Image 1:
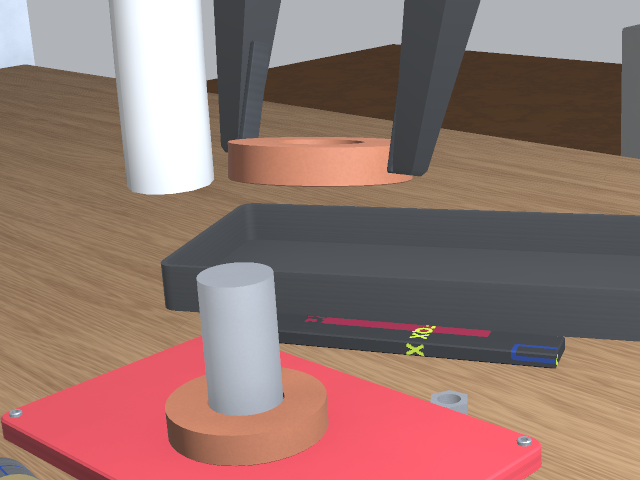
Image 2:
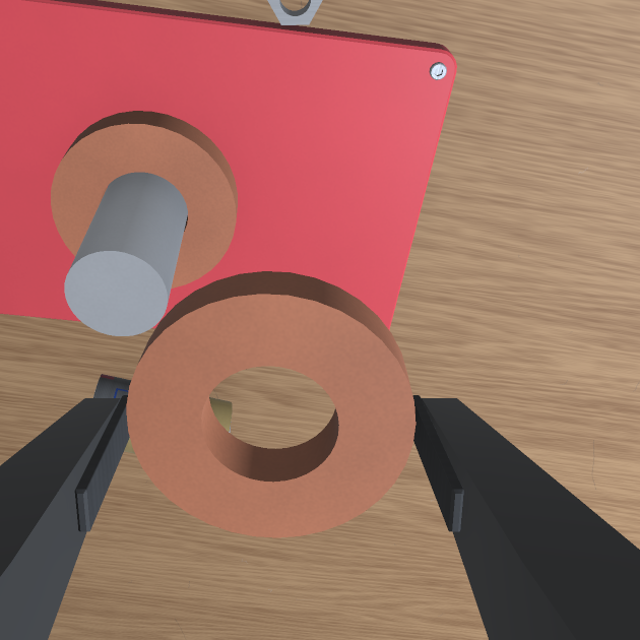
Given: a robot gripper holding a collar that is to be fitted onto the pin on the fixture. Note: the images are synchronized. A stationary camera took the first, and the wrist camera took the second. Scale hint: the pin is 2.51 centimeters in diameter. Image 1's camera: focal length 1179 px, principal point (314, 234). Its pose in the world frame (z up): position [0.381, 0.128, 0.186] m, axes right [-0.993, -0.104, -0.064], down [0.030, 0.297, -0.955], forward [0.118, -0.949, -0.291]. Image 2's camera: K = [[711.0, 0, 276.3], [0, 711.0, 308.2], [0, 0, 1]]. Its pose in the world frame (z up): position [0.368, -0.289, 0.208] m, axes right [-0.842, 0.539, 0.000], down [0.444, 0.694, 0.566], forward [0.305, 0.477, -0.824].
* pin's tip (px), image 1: (234, 274)
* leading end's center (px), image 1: (320, 178)
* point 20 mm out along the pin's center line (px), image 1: (229, 215)
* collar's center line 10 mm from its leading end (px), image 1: (320, 144)
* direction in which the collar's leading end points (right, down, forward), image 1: [0.00, 0.99, 0.13]
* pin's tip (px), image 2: (116, 295)
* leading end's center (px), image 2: (272, 395)
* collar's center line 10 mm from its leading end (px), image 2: (270, 423)
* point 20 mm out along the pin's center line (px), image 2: (99, 345)
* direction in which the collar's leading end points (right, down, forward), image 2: [0.05, -0.42, 0.91]
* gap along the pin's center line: 36.5 mm
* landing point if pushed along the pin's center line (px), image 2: (273, 295)
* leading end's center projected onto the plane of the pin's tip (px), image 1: (327, 294)
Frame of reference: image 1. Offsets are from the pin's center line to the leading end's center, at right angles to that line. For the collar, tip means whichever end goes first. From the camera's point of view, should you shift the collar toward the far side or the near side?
The far side
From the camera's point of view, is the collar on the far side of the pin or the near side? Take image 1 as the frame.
The near side
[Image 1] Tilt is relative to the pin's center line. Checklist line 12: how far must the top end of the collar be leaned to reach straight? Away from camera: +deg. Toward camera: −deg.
-9°
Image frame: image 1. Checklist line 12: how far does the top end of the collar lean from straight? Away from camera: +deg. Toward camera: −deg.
9°
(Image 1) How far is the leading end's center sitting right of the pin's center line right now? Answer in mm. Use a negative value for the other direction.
28.6
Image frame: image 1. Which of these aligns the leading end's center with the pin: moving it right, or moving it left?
left
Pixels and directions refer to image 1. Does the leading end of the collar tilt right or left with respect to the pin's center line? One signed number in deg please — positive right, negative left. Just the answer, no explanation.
-4
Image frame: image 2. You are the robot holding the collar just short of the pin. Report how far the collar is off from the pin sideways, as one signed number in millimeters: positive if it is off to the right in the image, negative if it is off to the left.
+37.6 mm
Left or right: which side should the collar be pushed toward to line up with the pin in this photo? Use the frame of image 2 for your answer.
left
